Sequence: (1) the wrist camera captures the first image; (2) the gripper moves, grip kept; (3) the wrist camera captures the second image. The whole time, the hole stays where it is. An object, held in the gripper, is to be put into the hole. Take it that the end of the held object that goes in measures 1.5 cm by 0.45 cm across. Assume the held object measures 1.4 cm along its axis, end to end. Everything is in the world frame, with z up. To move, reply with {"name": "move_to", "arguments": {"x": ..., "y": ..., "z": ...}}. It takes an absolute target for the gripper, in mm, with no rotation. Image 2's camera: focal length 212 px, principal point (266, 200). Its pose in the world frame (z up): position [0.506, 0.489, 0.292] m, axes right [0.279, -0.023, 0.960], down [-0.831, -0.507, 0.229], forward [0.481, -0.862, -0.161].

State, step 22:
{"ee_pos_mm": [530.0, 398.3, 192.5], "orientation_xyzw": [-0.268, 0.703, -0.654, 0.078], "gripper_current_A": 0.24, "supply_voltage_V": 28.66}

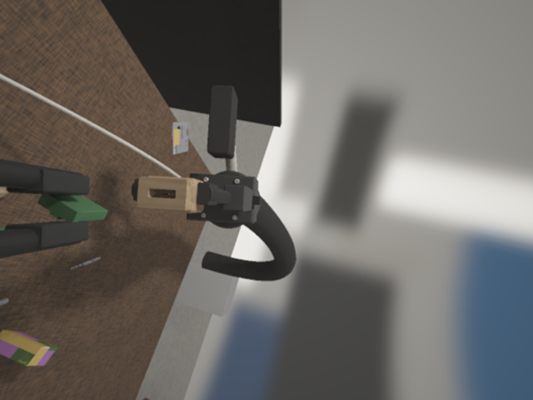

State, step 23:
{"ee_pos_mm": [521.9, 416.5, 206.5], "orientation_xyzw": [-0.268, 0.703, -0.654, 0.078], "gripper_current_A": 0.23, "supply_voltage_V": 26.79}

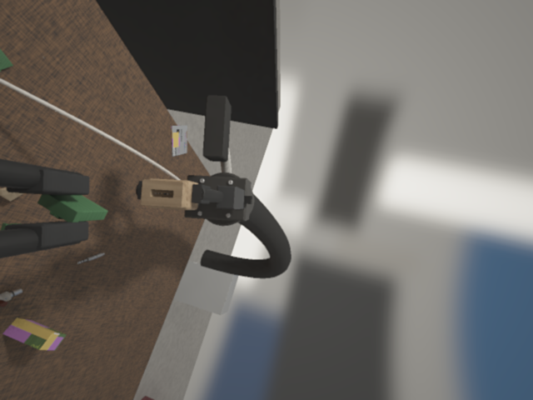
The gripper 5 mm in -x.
{"name": "move_to", "arguments": {"x": 516.9, "y": 416.5, "z": 206.5}}
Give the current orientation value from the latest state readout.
[-0.268, 0.703, -0.654, 0.078]
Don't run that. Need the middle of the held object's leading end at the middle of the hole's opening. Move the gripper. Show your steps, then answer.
Now at [521.9, 416.5, 206.5]
Move by [29.5, -34.2, -0.5]
x: 521.9 + 29.5 = 551.4
y: 416.5 - 34.2 = 382.3
z: 206.5 - 0.5 = 206.0
So: {"name": "move_to", "arguments": {"x": 551.4, "y": 382.3, "z": 206.0}}
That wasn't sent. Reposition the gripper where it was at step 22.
{"name": "move_to", "arguments": {"x": 530.0, "y": 398.3, "z": 192.5}}
